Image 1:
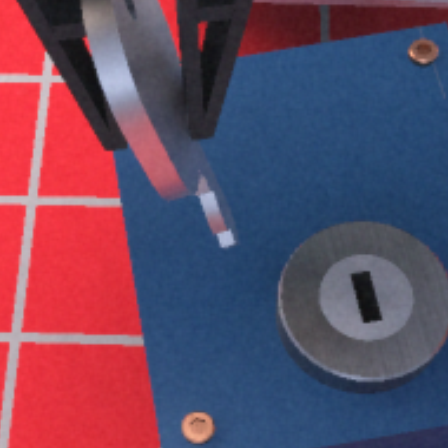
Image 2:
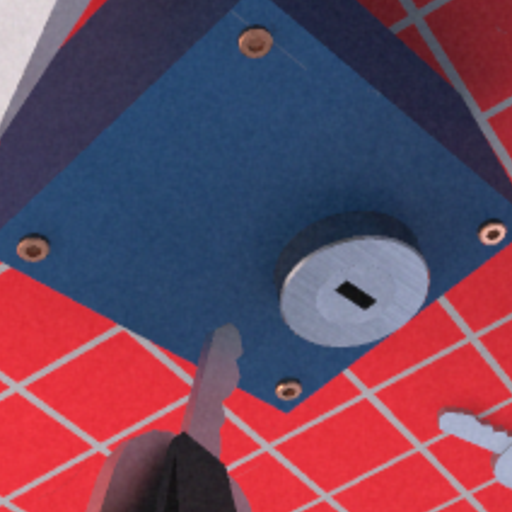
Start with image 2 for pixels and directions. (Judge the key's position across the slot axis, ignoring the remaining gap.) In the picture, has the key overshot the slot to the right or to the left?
It has overshot to the left.

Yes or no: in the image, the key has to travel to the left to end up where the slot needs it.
No

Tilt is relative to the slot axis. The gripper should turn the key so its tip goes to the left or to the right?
So the tip goes to the left.

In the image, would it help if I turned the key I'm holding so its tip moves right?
No

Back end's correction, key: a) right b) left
a
